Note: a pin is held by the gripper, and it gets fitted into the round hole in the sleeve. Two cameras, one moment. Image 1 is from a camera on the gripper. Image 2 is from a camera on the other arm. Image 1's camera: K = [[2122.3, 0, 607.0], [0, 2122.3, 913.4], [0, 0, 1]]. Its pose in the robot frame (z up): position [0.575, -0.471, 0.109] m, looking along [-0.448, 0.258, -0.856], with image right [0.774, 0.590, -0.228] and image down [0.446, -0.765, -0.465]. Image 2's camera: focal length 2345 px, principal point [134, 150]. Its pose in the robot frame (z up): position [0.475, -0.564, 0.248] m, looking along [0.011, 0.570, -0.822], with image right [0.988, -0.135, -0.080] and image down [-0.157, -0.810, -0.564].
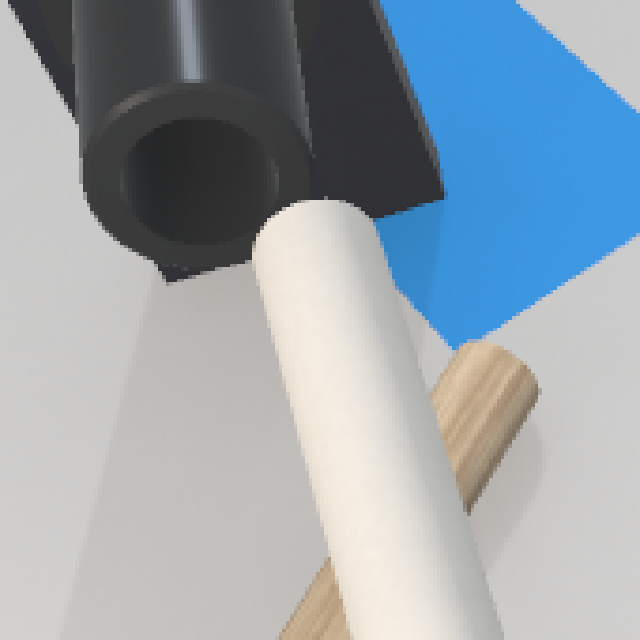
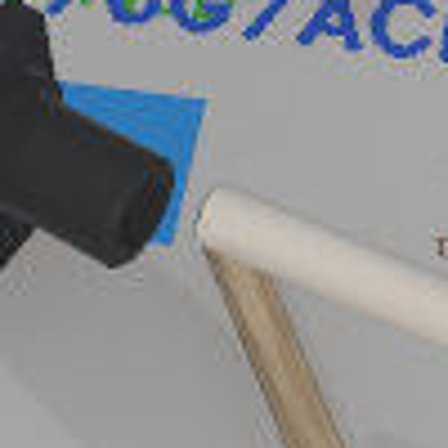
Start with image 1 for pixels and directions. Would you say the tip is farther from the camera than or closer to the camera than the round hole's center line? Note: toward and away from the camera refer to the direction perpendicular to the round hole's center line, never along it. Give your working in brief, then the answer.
Image 1: tip at [314, 243], round hole at [200, 183]
Image 2: tip at [206, 210], round hole at [141, 214]
Let g be the gap along the axis, d the offset away from image 1's camera, and s the offset to the right in image 1
s ≈ 6.5 mm
In image 1 it looks 3.8 mm out along the axis: 0.64 g + 0.77 d - 0.03 s = 3.8
In image 2 it looks 6.4 mm out along the axis: 0.93 g + 0.27 d + 0.24 s = 6.4
Solving: g = 4.9 mm, d = 1.1 mm
=> farther
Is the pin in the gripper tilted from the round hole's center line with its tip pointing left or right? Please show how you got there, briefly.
Tip at [314, 243]
30 mm back along its center line: [419, 608]
If it were straight, that would be at [367, 626]
The difference has a component of 53.2 px right
At about 18.58 px/mm, that's 53.2 / 18.58 = 2.9 mm
Its rear end leans asin(2.9 / 30) = 6° that way, so its tip points left
=> left
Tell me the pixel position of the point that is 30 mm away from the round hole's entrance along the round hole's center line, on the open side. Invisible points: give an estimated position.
[238, 555]
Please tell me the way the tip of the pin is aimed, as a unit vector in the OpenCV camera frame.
[-0.26, -0.82, 0.51]
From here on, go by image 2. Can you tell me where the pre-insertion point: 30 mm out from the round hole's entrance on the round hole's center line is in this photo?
[365, 337]
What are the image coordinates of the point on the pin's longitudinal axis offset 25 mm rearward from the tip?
[403, 294]
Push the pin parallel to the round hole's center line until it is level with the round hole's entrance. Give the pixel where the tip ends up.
[172, 192]
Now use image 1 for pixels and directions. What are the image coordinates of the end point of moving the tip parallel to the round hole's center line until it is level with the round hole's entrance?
[307, 190]
